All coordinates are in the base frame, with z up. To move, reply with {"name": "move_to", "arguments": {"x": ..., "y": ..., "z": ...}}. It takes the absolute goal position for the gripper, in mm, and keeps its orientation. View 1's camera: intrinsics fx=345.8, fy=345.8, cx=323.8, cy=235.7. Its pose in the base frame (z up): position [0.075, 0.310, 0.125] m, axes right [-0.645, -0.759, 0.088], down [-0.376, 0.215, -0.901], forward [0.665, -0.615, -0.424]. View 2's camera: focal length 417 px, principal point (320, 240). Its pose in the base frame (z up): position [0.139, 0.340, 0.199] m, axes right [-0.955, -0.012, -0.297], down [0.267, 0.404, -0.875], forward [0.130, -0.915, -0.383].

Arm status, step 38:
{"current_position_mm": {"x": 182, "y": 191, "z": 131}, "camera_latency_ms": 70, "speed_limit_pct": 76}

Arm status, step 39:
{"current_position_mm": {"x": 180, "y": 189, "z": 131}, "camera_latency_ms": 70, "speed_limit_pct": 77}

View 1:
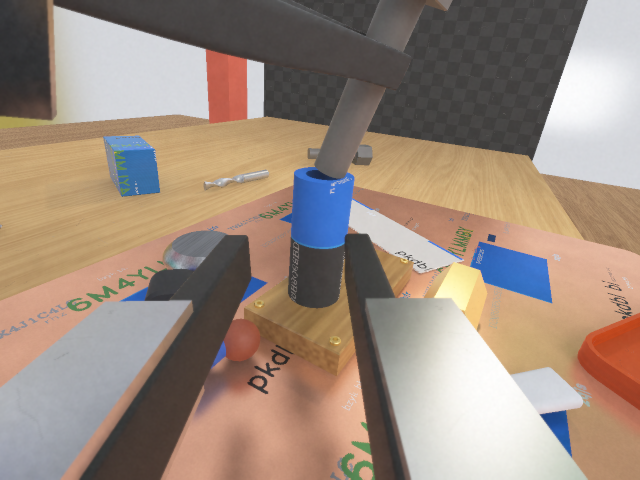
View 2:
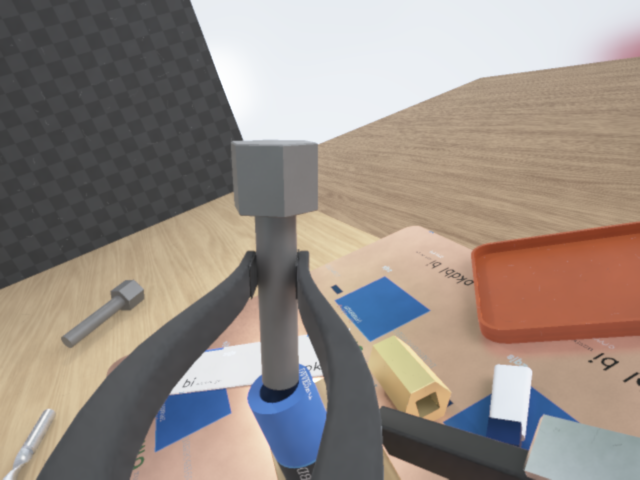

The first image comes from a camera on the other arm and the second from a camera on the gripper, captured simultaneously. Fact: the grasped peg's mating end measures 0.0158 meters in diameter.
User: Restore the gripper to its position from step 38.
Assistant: {"name": "move_to", "arguments": {"x": 182, "y": 191, "z": 131}}
